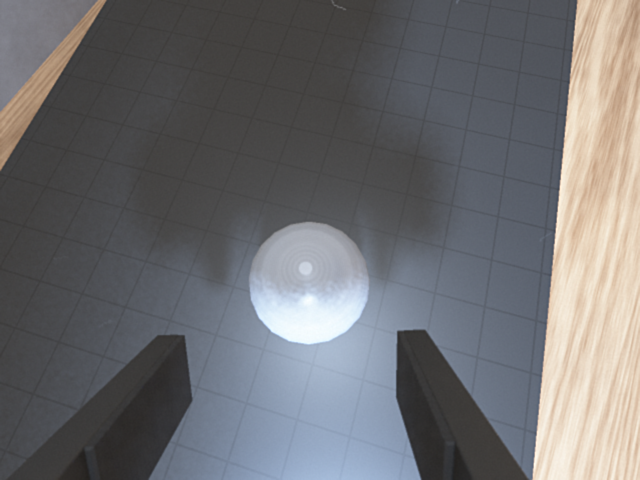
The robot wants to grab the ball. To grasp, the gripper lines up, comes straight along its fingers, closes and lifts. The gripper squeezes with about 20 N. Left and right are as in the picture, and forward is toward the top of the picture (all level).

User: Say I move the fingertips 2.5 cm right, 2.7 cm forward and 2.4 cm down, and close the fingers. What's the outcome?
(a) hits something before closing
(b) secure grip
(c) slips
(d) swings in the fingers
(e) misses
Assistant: a

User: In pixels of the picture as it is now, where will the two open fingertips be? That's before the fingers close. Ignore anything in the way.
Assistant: (285, 292) and (446, 288)

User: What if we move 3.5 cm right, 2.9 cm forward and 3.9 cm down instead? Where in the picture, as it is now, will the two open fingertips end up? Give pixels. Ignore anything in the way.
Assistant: (313, 292) and (458, 289)

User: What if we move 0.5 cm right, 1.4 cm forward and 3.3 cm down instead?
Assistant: (237, 327) and (391, 323)
